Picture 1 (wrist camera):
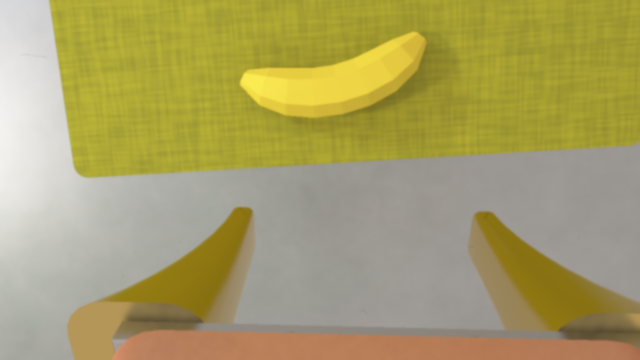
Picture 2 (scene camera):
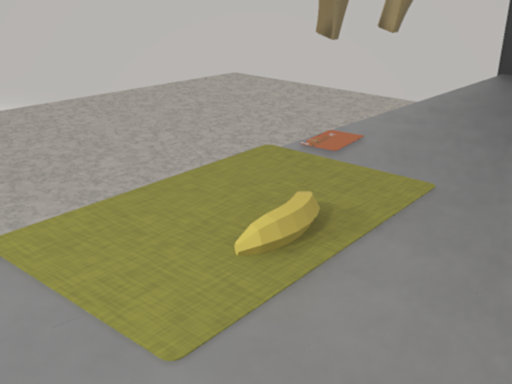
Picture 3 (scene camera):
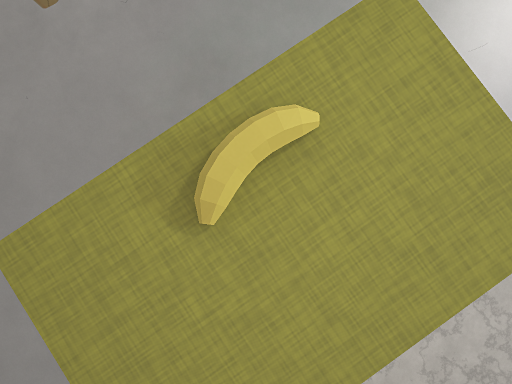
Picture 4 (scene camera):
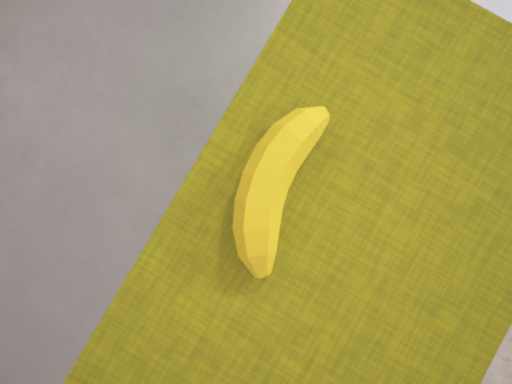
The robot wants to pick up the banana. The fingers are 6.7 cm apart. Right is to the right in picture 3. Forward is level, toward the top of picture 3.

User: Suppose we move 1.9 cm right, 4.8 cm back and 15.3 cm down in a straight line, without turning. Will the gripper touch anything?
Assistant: Yes
